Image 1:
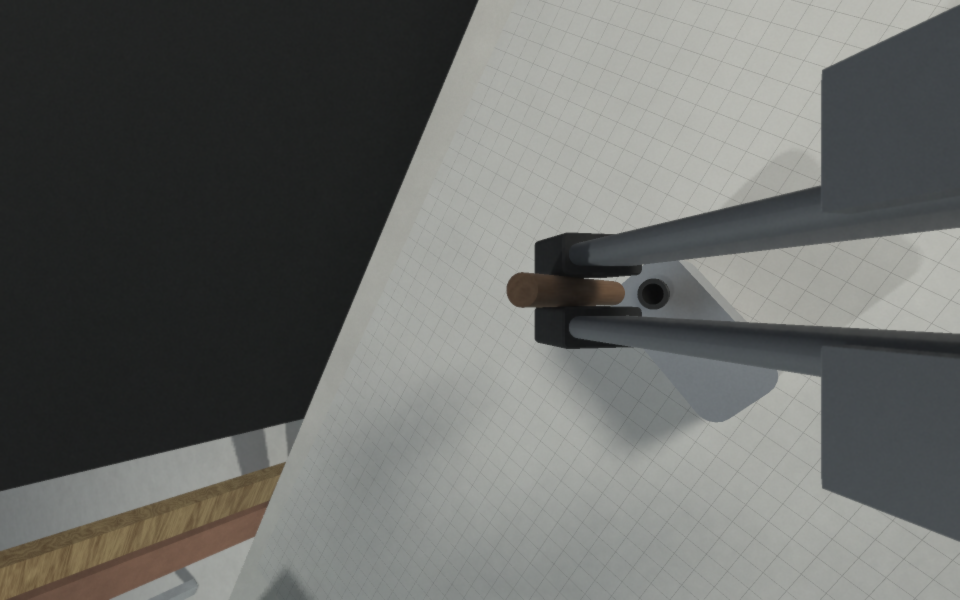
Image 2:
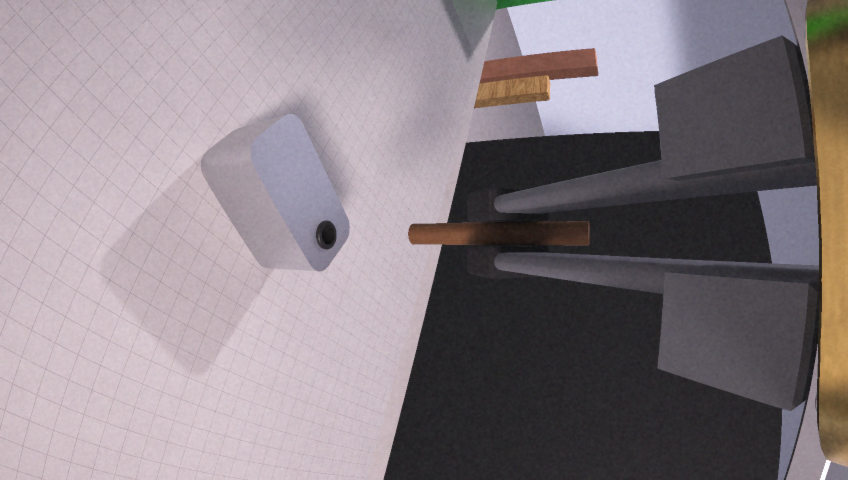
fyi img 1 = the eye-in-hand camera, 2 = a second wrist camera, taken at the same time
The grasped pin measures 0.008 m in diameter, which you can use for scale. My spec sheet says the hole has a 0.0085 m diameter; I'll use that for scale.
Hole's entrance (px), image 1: (652, 294)
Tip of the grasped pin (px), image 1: (613, 293)
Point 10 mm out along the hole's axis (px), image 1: (646, 293)
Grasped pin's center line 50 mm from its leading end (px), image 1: (550, 291)
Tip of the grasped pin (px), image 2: (413, 234)
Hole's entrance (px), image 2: (328, 234)
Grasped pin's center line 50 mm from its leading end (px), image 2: (543, 233)
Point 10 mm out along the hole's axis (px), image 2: (346, 234)
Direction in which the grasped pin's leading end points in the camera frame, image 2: [-0.89, 0.00, 0.45]
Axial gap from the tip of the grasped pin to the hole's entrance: 39.7 mm
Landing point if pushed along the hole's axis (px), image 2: (333, 234)
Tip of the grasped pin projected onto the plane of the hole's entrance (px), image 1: (644, 294)
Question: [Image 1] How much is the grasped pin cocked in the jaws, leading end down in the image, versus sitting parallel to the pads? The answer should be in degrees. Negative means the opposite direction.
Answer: 0
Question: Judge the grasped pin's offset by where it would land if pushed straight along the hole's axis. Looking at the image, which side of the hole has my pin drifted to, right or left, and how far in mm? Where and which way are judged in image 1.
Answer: Left, 3.4 mm
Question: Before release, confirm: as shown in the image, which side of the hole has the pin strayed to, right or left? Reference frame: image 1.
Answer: Left
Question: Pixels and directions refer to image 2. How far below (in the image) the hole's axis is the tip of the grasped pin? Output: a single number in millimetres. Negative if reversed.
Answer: 0.0
